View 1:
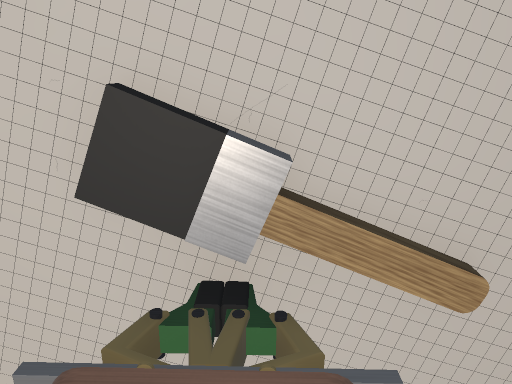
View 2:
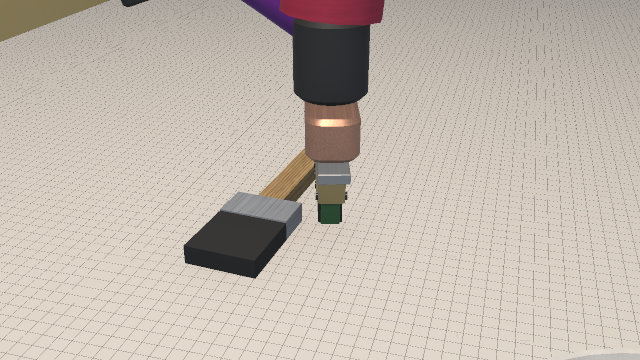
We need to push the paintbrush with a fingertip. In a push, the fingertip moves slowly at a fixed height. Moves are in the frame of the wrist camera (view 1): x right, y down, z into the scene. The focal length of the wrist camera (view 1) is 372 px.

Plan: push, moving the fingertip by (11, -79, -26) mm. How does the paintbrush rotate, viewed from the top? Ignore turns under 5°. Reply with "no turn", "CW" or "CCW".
CW

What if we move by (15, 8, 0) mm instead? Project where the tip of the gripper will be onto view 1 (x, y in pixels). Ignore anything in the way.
(259, 314)
